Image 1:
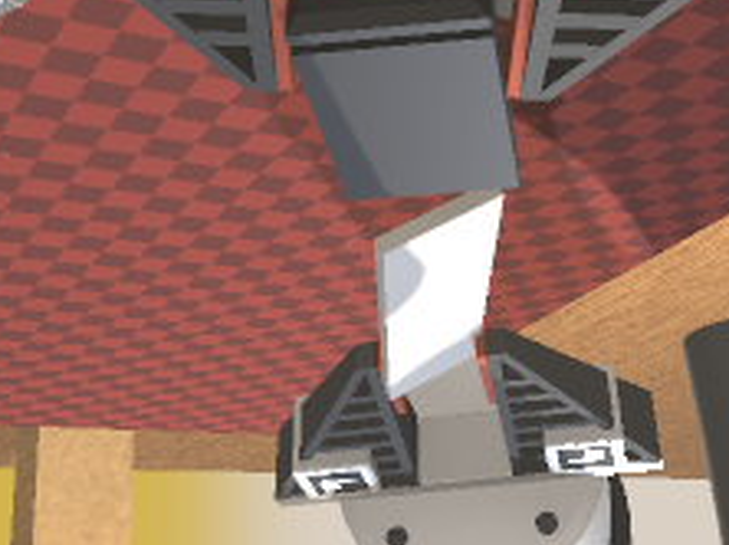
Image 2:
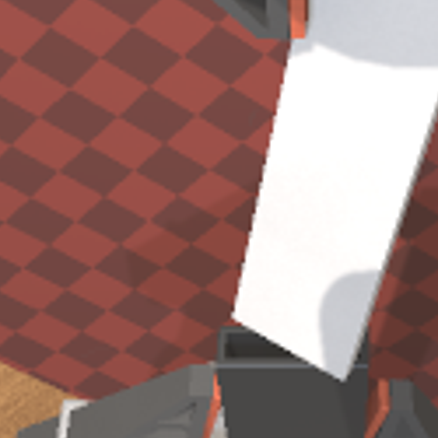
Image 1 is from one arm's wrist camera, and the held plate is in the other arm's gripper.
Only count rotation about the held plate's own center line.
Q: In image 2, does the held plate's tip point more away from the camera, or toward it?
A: away
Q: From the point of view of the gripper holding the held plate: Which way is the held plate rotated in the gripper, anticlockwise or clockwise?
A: clockwise
